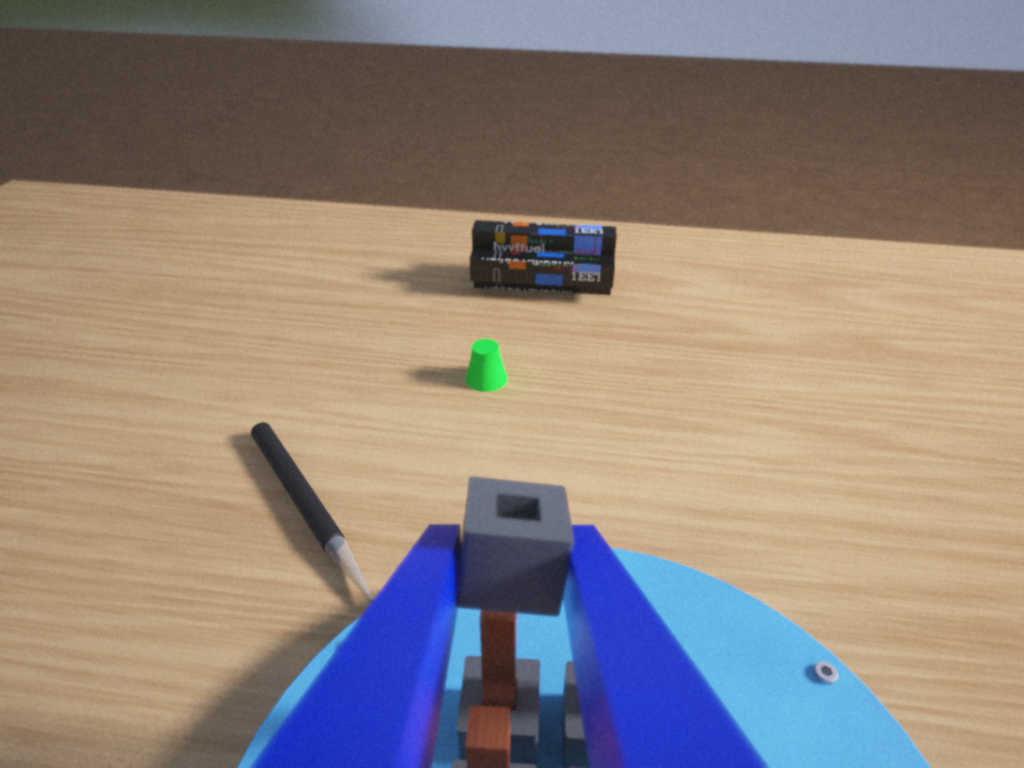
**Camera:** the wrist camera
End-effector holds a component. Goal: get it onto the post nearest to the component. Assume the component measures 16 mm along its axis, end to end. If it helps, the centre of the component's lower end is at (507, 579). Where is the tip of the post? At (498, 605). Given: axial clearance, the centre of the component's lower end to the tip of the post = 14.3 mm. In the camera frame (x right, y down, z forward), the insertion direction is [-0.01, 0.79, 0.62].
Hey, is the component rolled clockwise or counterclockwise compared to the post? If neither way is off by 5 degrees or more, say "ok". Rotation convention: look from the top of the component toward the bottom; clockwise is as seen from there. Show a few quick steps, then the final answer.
Across its bottom, its midline runs from (457, 575) to (556, 584)
Matched to the post, that would run from (458, 573) to (556, 586)
So it's rolled about 3° counterclockwise
Answer: ok

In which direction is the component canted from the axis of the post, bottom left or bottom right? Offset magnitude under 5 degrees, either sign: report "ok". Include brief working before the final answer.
Bottom at (507, 579)
10 mm back along its center line: (513, 536)
If it were straight, that would be at (507, 546)
The difference has a component of 6.8 px right
At about 5.37 px/mm, that's 6.8 / 5.37 = 1.3 mm
Its top leans asin(1.3 / 10) = 7° that way, so its bottom points left
Answer: left

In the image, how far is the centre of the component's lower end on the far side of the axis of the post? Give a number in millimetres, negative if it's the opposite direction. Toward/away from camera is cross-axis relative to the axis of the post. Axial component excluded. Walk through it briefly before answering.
Bottom at (507, 579), post at (498, 605)
Gap along the axis ≈ 14.3 mm
Pushed straight on, it lands at (507, 622)
Its miss has a component of 17.1 px toward the camera
Scale that way ≈ 4.2 px/mm
Offset = 17.1 / 4.2 = 4.1 mm
Answer: -4.1

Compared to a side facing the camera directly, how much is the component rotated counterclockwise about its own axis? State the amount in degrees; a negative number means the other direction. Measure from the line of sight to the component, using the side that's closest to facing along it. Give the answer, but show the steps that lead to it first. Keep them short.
Across its bottom, its midline runs from (457, 575) to (556, 584)
Square to the camera, that would run from (458, 571) to (556, 587)
So it's rolled about 6° counterclockwise
Answer: 6

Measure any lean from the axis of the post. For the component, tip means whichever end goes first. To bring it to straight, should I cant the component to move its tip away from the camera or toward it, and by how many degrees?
Tip away from the camera, 16°
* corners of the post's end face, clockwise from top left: (482, 589), (517, 591), (515, 621), (479, 620)
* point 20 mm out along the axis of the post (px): (498, 544)
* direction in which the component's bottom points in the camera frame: [-0.13, 0.92, 0.38]
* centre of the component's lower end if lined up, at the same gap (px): (498, 562)
